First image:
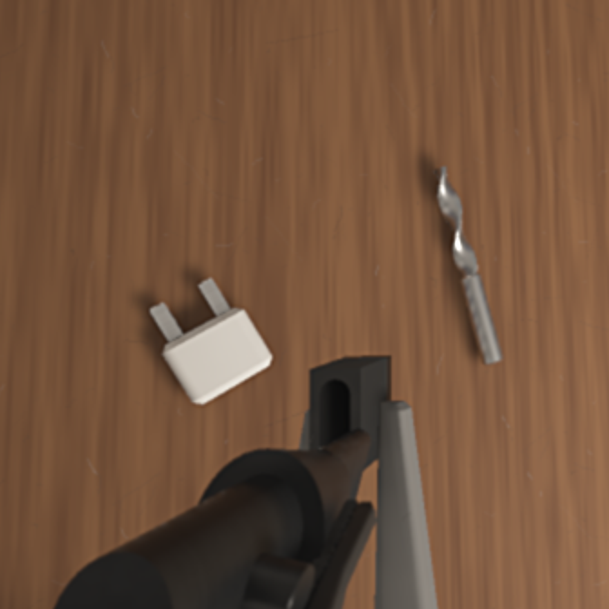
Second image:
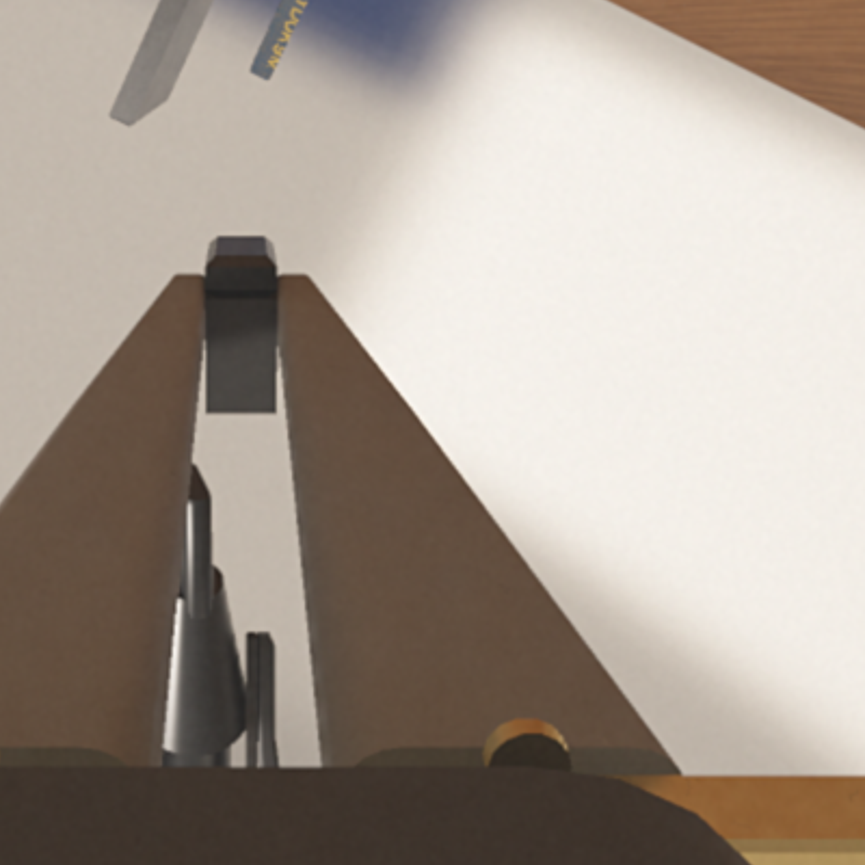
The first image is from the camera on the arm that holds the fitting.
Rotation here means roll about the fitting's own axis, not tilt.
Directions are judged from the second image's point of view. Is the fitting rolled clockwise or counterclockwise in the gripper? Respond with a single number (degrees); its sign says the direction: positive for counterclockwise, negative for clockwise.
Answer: 14
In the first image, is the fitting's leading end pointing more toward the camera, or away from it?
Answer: away
